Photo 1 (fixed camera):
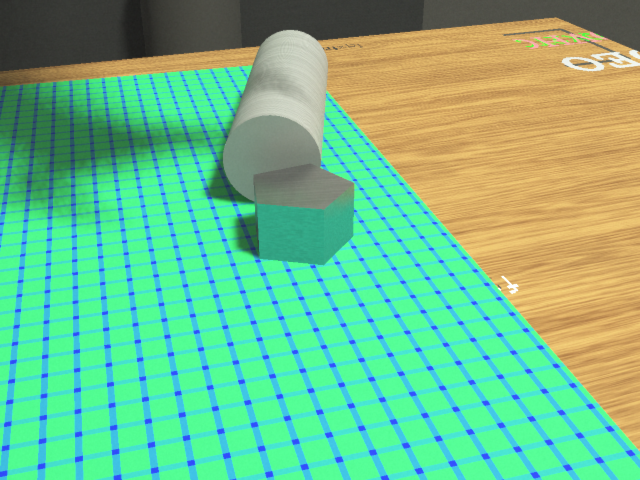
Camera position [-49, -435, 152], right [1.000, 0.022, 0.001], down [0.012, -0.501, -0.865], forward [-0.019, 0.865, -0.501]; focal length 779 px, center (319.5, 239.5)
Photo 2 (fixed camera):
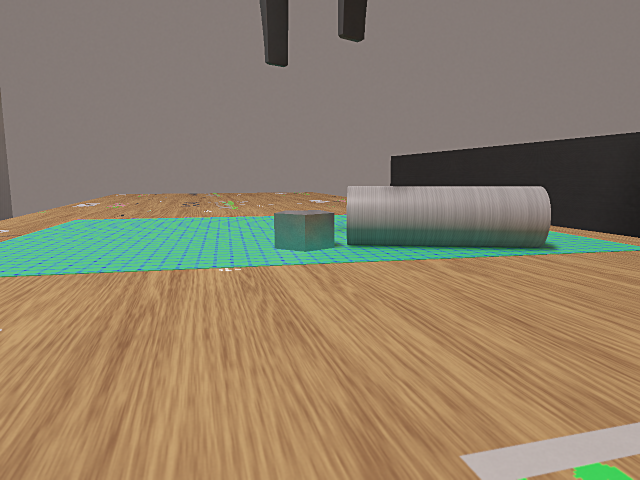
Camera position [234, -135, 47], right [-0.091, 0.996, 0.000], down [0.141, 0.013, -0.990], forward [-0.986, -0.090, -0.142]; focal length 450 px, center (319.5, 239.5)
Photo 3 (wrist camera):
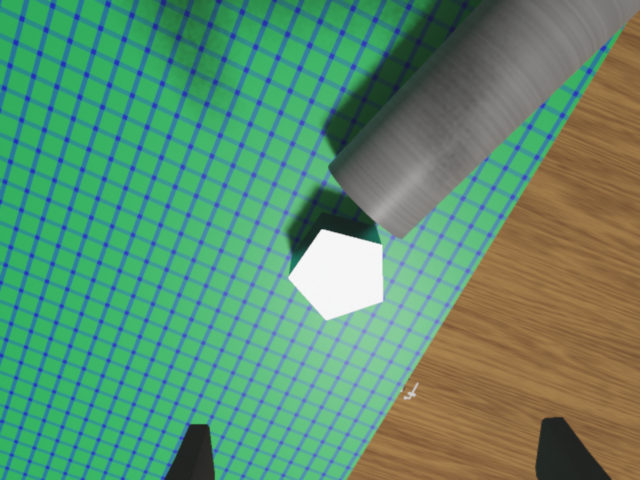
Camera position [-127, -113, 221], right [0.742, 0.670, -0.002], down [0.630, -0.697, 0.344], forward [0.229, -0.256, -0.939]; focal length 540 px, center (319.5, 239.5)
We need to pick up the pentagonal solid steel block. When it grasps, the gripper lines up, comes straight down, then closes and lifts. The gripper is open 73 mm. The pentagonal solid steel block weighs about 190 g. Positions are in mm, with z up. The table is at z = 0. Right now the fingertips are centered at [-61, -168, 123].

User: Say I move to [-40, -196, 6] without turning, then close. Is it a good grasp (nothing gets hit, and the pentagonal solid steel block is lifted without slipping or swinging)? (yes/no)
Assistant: no
